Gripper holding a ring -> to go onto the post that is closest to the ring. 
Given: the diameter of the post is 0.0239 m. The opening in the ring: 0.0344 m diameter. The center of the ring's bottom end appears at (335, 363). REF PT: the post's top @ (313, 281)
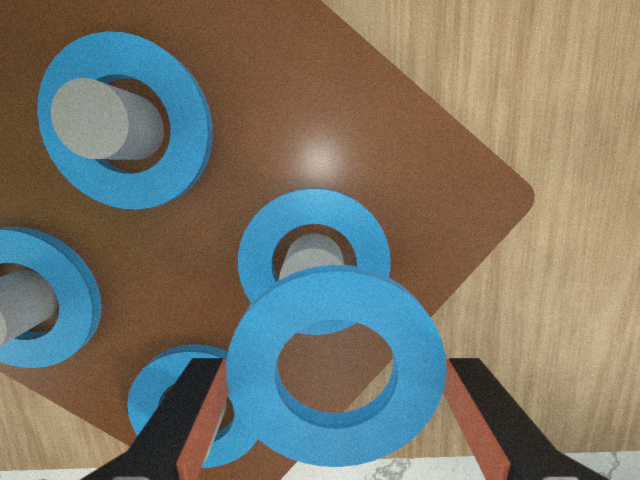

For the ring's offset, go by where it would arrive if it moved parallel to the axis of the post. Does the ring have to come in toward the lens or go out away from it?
in
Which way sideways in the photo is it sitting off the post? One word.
right
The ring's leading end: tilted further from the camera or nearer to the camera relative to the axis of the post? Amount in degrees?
1 degree further
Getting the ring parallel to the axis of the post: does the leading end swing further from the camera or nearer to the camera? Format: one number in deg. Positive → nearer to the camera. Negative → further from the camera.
1
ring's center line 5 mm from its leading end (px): (336, 373)
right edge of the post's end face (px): (347, 280)
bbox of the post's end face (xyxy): [279, 248, 347, 313]
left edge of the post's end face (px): (279, 282)
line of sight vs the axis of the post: 21 degrees
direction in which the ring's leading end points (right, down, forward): [0.00, -0.22, 0.98]
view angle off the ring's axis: 33 degrees
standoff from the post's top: 21.8 mm
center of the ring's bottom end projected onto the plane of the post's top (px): (332, 327)
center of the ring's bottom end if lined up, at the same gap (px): (311, 308)
